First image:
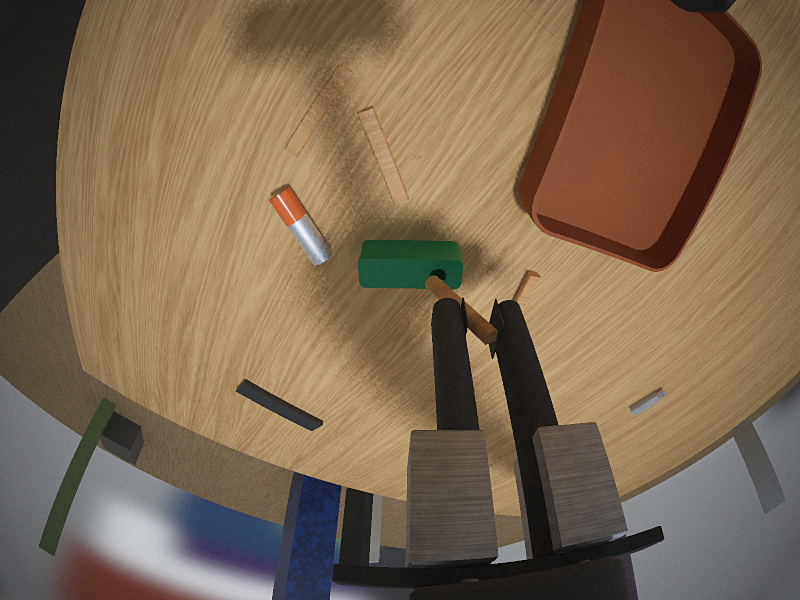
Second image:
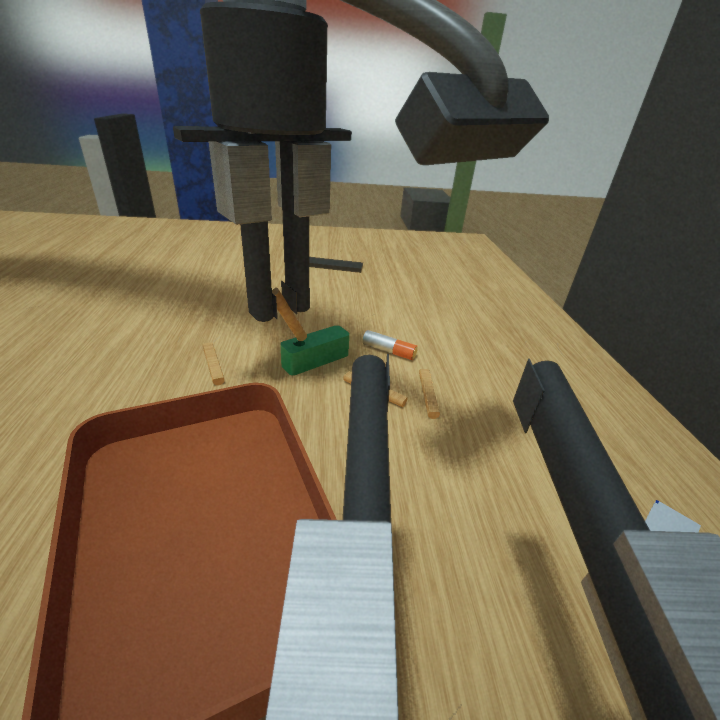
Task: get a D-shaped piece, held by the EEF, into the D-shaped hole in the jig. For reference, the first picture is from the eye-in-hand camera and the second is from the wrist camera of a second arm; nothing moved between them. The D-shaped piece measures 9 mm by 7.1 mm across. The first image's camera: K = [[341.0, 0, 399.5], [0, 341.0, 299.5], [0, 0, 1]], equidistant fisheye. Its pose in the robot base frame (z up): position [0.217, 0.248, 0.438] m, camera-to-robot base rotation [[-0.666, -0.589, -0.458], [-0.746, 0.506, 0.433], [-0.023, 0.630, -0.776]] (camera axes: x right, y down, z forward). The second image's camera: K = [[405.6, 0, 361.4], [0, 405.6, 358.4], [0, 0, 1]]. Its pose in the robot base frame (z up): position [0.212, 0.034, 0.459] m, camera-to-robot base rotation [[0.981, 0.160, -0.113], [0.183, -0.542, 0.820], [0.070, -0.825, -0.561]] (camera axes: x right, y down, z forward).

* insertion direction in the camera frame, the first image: [0.02, -0.63, 0.78]
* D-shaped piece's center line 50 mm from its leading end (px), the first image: x=486, y=332

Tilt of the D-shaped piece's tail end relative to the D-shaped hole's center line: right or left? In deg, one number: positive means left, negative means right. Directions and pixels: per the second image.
22

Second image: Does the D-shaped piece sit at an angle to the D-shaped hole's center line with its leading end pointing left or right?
right
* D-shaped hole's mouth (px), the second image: x=299, y=343
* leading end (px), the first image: x=431, y=282
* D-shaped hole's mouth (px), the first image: x=437, y=276
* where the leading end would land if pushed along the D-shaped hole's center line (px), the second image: x=302, y=341
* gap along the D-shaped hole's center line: 4.2 mm
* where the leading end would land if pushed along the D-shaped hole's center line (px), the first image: x=431, y=278

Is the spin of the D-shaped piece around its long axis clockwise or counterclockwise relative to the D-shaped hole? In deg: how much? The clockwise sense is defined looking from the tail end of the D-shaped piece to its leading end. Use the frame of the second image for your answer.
clockwise, 1°
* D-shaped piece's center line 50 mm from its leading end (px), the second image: x=275, y=296

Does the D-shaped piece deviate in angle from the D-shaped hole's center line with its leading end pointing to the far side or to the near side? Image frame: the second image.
far side

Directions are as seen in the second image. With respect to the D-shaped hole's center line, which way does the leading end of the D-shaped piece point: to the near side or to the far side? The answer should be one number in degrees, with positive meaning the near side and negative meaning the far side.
-18

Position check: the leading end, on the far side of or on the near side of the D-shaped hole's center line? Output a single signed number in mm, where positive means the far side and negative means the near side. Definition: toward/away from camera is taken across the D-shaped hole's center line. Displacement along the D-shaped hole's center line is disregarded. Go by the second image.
3.1

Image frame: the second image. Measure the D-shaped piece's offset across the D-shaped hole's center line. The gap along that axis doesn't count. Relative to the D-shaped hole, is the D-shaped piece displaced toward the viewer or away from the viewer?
Away from the viewer
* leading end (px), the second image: x=302, y=336
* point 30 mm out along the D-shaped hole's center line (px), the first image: x=441, y=309
